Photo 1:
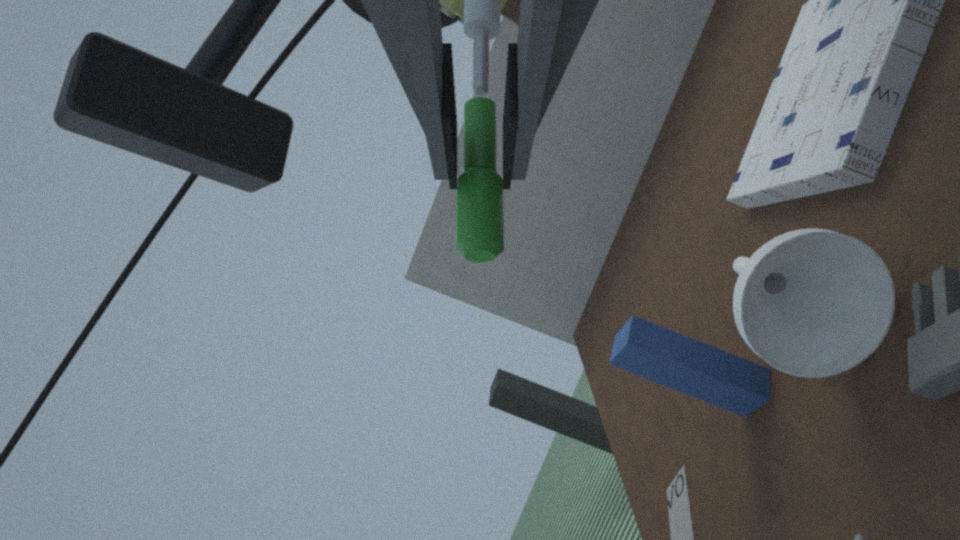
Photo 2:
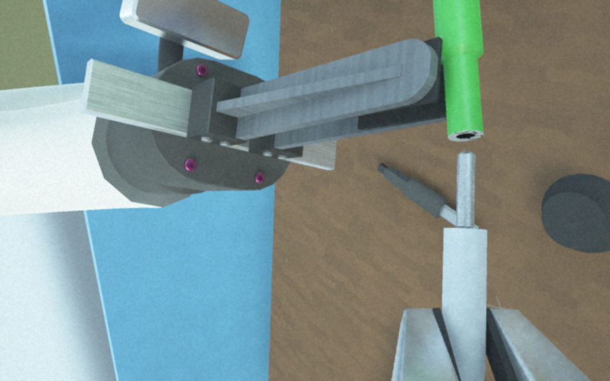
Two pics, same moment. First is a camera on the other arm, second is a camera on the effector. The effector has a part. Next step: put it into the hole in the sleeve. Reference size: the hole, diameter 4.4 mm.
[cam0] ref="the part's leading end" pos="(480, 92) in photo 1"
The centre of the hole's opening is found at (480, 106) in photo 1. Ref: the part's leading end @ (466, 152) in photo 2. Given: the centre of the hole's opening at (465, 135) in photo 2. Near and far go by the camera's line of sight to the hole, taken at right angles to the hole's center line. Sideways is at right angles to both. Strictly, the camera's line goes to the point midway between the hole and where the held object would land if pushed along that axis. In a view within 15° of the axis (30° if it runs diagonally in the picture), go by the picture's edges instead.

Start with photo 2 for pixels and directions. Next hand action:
Swing the part's rear end 4.7 degrees right and 3.7 degrees toward the camera, pivoting on its tip. Then slide it straight in.
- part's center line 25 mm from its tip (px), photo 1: (482, 6)
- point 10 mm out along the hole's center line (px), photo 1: (480, 73)
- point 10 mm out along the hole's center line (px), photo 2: (468, 176)
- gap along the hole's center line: 4.1 mm
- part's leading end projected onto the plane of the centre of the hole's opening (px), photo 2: (465, 136)
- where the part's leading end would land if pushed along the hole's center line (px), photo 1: (480, 106)
